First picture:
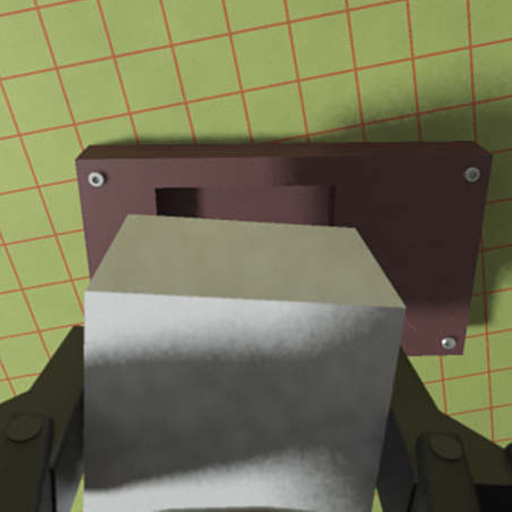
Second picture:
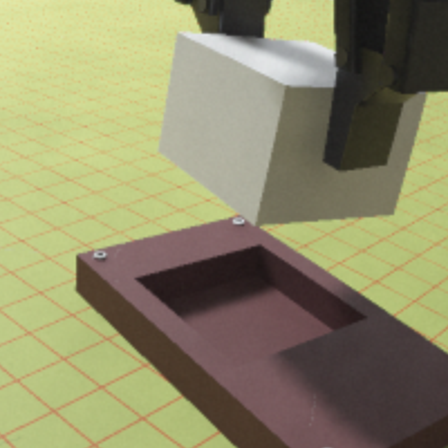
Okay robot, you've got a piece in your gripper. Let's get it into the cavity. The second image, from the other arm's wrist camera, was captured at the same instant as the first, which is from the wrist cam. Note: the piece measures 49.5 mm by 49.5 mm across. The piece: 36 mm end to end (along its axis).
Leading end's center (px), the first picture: (235, 323)
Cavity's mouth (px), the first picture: (246, 266)
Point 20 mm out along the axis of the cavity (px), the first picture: (247, 304)
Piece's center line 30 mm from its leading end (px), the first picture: (236, 412)
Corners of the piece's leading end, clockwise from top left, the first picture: (128, 214), (355, 228), (328, 418), (122, 411)
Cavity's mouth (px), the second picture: (250, 297)
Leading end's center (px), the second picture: (274, 181)
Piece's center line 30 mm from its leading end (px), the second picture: (297, 80)
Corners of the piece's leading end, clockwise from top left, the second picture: (157, 151), (289, 148), (393, 215), (254, 226)
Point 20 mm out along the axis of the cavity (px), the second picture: (259, 237)
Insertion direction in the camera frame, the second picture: [-0.01, 0.86, 0.51]
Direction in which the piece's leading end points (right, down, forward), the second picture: [-0.11, 0.86, 0.50]
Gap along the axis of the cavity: 35.3 mm
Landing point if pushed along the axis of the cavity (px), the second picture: (258, 289)
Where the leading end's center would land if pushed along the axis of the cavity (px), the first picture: (237, 250)
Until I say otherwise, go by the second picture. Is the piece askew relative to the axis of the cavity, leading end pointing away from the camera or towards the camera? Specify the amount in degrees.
Towards, 3 deg
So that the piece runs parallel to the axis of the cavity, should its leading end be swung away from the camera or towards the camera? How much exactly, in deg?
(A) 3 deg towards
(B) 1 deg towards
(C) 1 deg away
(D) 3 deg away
D
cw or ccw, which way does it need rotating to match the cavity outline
ccw
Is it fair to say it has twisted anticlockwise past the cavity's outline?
No
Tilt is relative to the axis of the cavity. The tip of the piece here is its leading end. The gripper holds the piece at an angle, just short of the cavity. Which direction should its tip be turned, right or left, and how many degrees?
Right, 5 degrees
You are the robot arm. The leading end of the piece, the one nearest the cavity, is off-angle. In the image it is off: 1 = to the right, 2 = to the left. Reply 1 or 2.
2
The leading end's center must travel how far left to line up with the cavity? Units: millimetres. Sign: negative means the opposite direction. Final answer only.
1.9
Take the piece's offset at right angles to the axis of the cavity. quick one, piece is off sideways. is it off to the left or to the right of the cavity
to the right
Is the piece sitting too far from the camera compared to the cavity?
Yes
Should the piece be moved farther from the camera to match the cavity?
No
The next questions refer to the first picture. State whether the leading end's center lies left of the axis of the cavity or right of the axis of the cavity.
Left
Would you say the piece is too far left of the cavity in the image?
Yes
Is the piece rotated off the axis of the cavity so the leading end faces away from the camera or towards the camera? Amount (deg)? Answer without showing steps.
Away, 5 deg
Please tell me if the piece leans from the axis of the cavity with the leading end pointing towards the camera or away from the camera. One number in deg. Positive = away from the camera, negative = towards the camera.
5
